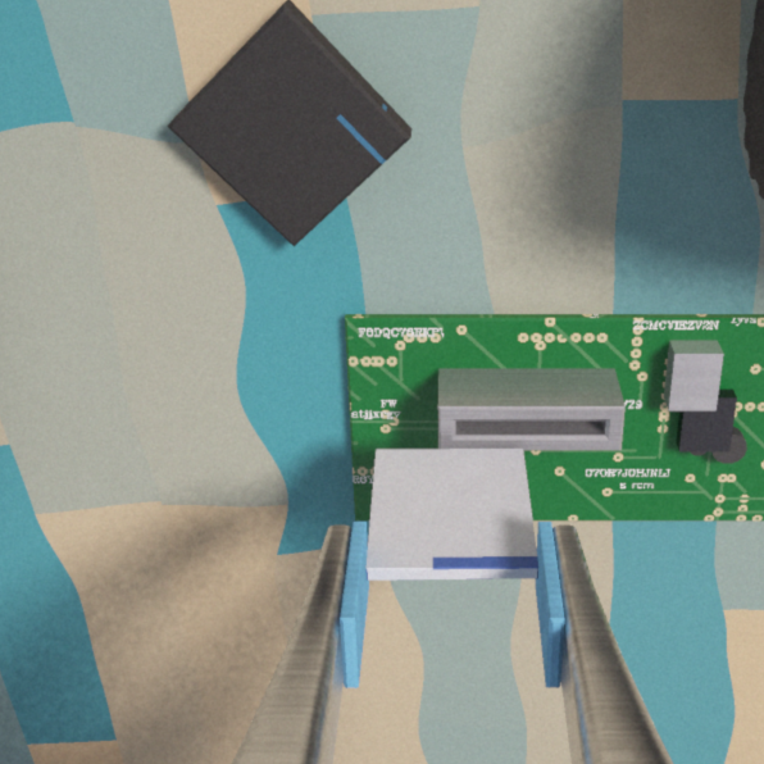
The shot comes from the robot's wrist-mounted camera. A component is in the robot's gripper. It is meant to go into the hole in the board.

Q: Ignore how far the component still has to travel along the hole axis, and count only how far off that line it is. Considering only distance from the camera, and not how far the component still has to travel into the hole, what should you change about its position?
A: Move it closer to the camera
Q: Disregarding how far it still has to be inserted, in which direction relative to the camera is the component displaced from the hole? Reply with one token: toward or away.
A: away
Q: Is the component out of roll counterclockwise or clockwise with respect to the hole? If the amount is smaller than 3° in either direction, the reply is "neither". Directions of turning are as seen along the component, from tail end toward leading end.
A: neither
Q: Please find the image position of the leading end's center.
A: (449, 453)
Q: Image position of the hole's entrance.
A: (530, 429)
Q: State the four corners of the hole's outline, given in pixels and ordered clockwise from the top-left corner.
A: (455, 422), (606, 422), (605, 436), (455, 436)
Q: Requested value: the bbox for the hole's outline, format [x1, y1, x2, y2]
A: [455, 422, 606, 436]
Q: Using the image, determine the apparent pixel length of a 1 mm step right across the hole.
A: 6.1
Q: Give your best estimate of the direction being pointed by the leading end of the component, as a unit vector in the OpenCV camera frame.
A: [-0.02, -0.49, 0.87]
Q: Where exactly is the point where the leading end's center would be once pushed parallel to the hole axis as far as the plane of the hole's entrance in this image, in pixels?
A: (449, 447)
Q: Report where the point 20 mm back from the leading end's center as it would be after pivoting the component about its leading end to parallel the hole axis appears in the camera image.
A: (449, 524)
